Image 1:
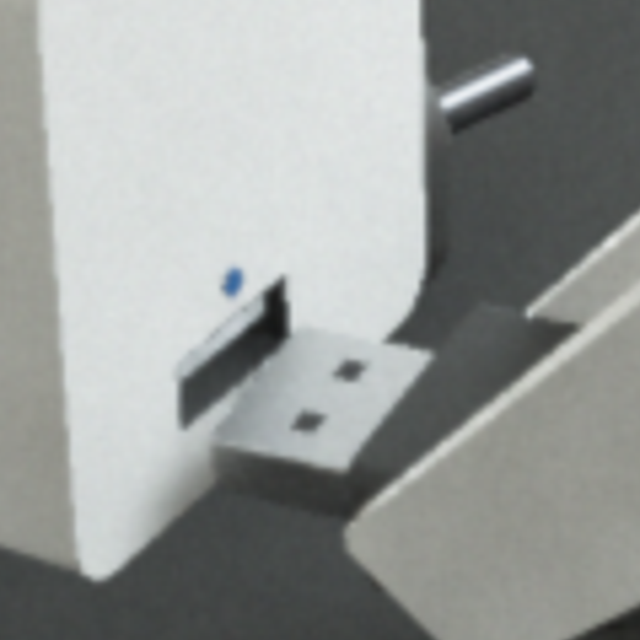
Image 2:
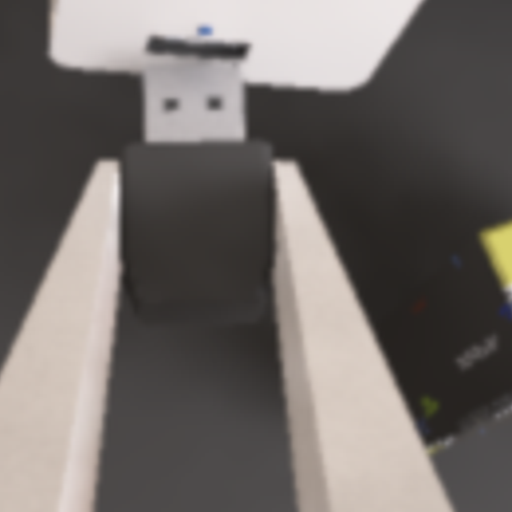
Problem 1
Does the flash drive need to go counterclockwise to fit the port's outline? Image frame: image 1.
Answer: No
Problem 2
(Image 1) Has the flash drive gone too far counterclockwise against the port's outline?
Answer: Yes
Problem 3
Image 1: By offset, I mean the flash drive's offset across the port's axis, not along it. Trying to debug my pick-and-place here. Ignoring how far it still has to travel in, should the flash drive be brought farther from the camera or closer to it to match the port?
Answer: Closer
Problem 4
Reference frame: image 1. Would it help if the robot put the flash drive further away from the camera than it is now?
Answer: No
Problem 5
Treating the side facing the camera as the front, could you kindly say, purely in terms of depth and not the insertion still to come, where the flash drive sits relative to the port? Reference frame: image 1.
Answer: Behind it
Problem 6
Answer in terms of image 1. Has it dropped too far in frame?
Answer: Yes
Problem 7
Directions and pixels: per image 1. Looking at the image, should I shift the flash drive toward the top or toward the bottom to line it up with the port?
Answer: Shift it toward the top of the image.
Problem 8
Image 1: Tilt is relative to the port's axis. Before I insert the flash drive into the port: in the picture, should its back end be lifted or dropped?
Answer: Dropped
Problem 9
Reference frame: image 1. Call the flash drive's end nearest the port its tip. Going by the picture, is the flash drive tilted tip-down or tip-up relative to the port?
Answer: tip-down
